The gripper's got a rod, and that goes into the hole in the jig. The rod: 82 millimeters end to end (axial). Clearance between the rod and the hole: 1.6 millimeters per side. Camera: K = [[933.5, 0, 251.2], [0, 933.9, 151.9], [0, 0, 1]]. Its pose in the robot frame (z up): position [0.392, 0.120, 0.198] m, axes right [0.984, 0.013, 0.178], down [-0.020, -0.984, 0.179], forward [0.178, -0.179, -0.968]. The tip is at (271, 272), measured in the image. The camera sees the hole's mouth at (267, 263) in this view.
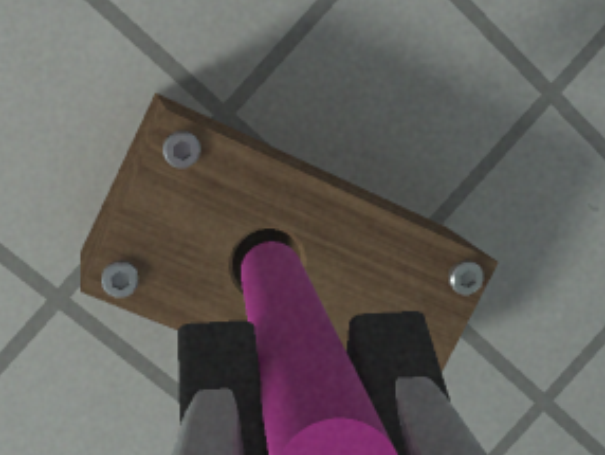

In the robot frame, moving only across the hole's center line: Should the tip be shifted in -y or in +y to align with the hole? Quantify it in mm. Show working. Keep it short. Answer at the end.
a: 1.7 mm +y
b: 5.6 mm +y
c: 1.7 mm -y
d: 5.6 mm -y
Move right ≈ 3.9 mm, along [1.00, 0.01, 0.00]
Move down in the image ≈ 5.6 mm, along [0.01, -1.00, 0.00]
y: 3.9 × 0.01 + 5.6 × -1.0 = -5.6 mm
So: d
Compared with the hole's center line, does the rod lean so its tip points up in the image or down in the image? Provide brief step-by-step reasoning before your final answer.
Tip at (271, 272)
50 mm back along its center line: (300, 361)
If it were straight, that would be at (356, 401)
The difference has a component of 42.1 px up in the image
At about 8.08 px/mm, that's 42.1 / 8.08 = 5.2 mm
Its tail end leans asin(5.2 / 50) = 6° that way, so its tip points down in the image
So: Down
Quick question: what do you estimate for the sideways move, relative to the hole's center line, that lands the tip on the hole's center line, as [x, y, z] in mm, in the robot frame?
[3.9, -5.6, 0.0]
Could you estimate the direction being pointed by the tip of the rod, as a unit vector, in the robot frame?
[0.13, -0.10, -0.99]
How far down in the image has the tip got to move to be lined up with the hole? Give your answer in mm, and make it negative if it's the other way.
5.6
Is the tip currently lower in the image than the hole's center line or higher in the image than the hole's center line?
Higher
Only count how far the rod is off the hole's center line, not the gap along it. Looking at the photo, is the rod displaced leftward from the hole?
Yes
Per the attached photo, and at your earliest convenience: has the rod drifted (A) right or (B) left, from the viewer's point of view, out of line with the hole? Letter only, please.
B
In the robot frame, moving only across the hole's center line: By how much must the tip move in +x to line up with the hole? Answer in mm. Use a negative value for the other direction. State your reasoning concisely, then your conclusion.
Move right ≈ 3.9 mm, along [1.00, 0.01, 0.00]
Move down in the image ≈ 5.6 mm, along [0.01, -1.00, 0.00]
x: 3.9 × 1.0 + 5.6 × 0.01 = 4.0 mm
So: 4.0
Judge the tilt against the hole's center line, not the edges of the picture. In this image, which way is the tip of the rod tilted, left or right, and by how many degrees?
Right, 8 degrees
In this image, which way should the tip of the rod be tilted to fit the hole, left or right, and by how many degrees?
Left, 8 degrees
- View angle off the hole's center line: 21 degrees
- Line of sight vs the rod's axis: 12 degrees
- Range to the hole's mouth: 18.2 cm
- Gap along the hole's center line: 22.5 mm
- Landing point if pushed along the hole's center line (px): (248, 236)
